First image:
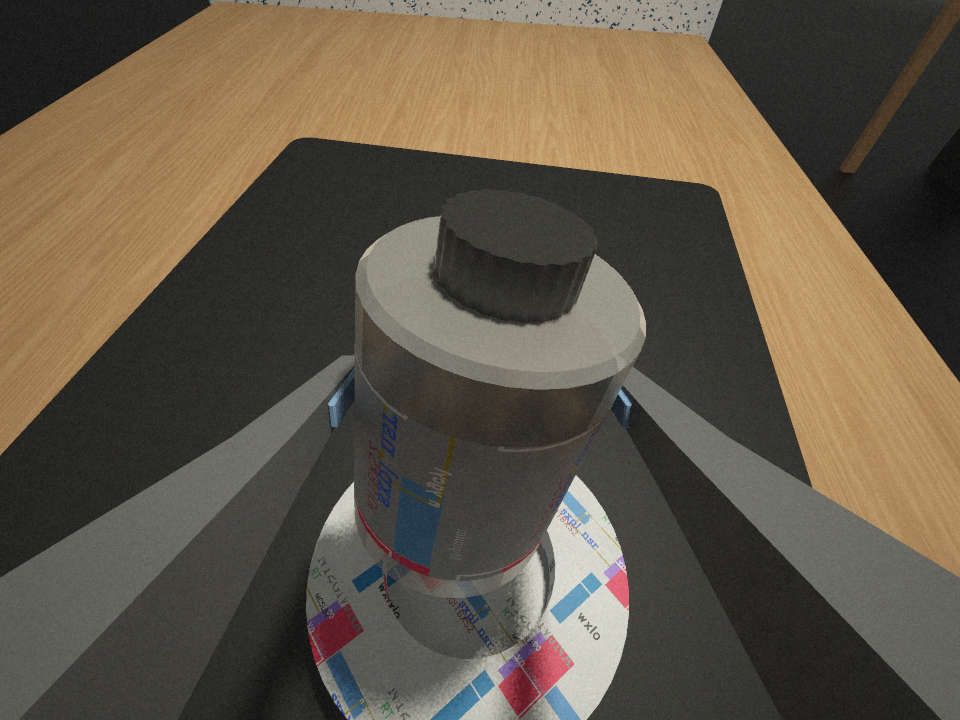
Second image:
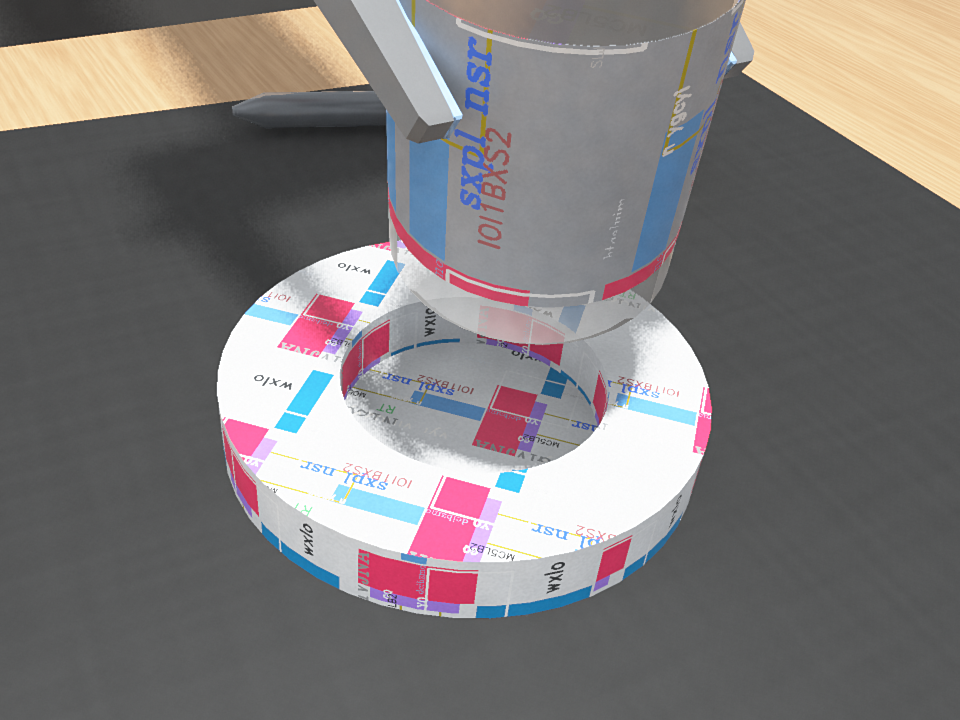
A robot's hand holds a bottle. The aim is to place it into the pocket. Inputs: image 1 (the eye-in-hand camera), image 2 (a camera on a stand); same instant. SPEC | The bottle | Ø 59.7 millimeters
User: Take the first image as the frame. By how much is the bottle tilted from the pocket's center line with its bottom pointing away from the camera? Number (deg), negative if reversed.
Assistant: -8

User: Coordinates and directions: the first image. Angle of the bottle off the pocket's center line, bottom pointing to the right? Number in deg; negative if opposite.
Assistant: -8

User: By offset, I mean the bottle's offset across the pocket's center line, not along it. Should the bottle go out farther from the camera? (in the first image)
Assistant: No

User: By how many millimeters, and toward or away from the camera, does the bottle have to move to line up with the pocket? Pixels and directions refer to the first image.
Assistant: 5 mm toward the camera.
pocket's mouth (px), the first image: (469, 558)
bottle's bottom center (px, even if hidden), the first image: (450, 503)
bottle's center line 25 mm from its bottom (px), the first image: (462, 456)
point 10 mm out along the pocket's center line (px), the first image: (470, 549)
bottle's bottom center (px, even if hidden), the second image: (528, 244)
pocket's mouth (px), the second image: (475, 375)
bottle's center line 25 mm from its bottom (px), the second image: (540, 151)
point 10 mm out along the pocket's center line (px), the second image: (478, 342)
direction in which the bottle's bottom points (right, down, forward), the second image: [-0.06, 0.64, 0.77]
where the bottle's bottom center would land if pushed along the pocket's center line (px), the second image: (511, 377)
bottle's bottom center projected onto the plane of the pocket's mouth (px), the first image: (451, 544)

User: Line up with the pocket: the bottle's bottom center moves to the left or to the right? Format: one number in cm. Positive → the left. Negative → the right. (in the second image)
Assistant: +0.9
